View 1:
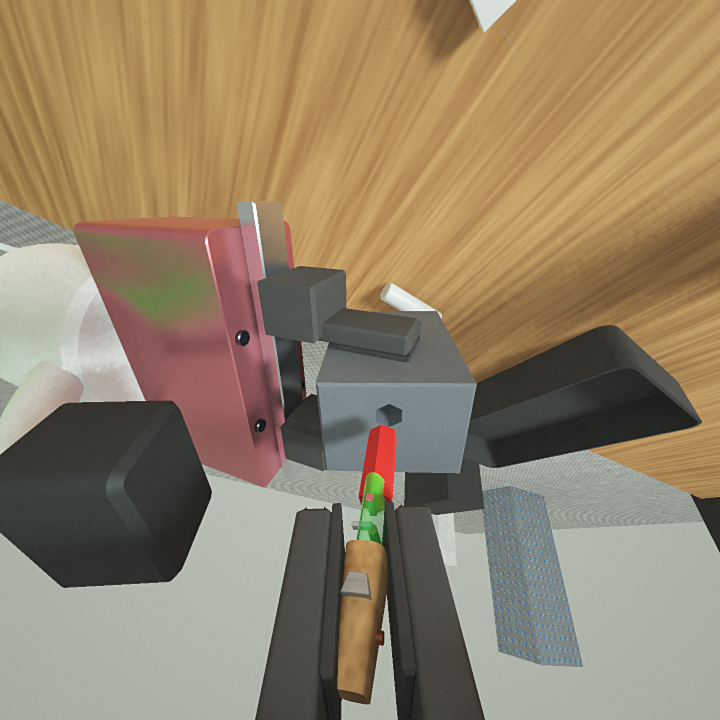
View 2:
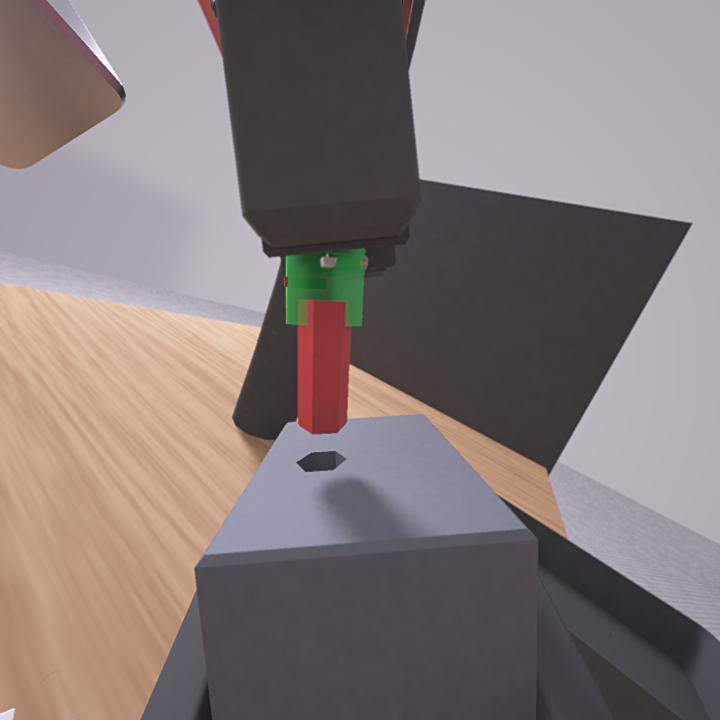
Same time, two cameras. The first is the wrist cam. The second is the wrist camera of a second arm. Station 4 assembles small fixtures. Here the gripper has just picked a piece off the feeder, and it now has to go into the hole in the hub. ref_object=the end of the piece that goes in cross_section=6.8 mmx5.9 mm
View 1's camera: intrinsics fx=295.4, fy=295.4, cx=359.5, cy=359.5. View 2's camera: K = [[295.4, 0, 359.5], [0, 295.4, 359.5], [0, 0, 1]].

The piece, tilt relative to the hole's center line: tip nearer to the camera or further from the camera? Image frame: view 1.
Nearer
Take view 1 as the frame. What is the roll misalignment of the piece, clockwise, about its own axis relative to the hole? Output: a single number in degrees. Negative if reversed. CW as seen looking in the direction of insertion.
-9
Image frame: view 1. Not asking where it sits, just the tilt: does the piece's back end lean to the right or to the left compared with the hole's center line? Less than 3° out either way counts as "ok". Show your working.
Tip at [383, 434]
30 mm back along its center line: [365, 583]
If it were straight, that would be at [387, 576]
The difference has a component of 22.9 px to the left
At about 6.71 px/mm, that's 22.9 / 6.71 = 3.4 mm
Its back end leans asin(3.4 / 30) = 7° that way, so its tip points to the right
=> Left
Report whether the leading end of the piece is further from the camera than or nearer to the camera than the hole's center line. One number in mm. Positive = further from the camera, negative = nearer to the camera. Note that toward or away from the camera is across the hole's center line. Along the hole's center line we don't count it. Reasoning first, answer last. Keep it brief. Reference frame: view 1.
View 1: tip at [383, 434], hole at [389, 415]
View 2: tip at [323, 424], hole at [321, 460]
Let g be the gap along the axis, d the offset away from view 1's camera, and s the offset to the right in view 1
s ≈ -1.6 mm
In view 1 it looks 4.2 mm out along the axis: 0.63 g + 0.78 d + 0.01 s = 4.2
In view 2 it looks 4.7 mm out along the axis: 0.91 g - 0.03 d + 0.41 s = 4.7
Solving: g = 5.9 mm, d = 0.6 mm
=> +0.6
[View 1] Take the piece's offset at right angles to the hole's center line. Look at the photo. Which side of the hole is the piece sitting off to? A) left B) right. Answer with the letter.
A
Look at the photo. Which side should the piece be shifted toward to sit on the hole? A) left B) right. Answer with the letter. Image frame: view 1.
B
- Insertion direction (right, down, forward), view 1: [0.05, -0.47, 0.88]
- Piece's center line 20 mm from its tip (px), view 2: [326, 275]
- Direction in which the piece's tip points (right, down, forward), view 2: [-0.04, 0.98, 0.21]
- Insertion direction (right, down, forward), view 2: [0.05, 0.99, 0.10]
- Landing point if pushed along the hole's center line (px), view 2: [325, 465]
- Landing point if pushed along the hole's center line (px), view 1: [382, 418]
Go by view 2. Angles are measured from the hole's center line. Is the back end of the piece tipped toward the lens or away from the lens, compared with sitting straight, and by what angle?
Toward the lens, 7°
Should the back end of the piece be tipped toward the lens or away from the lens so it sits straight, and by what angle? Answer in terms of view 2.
Away from the lens, 7°
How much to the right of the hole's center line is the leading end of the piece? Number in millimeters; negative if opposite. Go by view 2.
+0.6
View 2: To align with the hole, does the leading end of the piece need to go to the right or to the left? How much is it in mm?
Left, 0.6 mm
